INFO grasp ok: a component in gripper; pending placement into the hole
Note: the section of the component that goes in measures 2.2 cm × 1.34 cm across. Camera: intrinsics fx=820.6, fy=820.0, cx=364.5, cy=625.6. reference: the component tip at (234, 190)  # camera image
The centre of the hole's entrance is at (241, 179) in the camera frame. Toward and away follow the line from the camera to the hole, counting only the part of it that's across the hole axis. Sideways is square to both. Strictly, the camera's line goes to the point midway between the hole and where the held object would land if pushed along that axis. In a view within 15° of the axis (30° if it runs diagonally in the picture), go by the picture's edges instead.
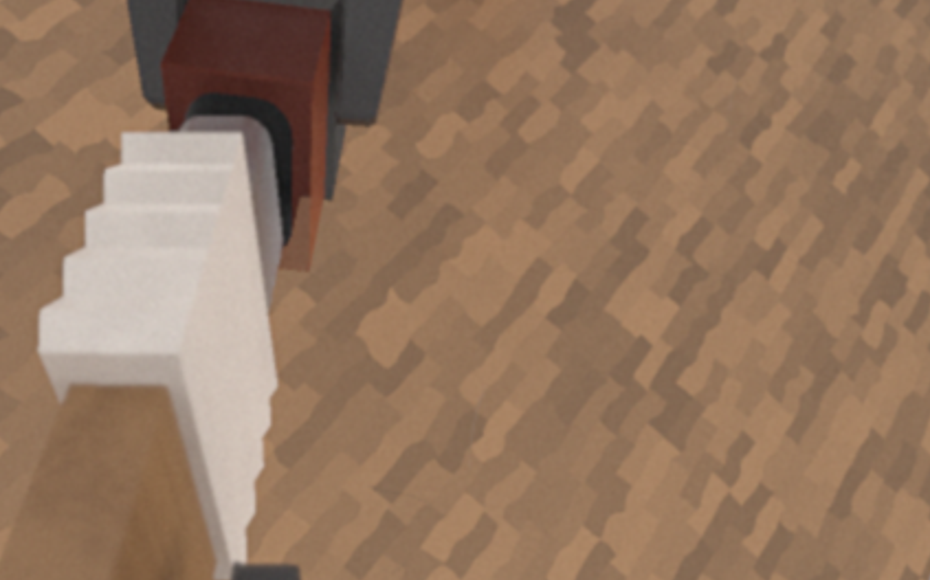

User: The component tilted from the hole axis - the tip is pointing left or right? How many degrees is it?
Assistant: Left, 1°
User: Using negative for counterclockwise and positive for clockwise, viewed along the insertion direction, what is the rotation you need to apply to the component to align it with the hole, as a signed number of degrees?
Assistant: +6°
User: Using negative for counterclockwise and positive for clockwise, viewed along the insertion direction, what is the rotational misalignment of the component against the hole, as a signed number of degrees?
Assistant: -6°
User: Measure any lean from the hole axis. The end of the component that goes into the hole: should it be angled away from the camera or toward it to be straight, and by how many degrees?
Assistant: Toward the camera, 3°
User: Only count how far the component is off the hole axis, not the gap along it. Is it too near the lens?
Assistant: Yes
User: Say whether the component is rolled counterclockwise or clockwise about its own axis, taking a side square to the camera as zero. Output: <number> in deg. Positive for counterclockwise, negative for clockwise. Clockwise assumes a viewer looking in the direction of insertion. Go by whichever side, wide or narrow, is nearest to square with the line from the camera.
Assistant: +24
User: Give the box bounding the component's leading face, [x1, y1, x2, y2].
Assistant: [178, 116, 283, 255]
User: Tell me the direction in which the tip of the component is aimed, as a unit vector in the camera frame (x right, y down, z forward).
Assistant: [0.06, -0.82, 0.56]
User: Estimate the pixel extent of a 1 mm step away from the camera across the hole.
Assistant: 6.0
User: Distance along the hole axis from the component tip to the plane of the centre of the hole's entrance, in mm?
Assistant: 5 mm
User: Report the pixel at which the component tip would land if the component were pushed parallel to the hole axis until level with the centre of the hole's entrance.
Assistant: (239, 172)
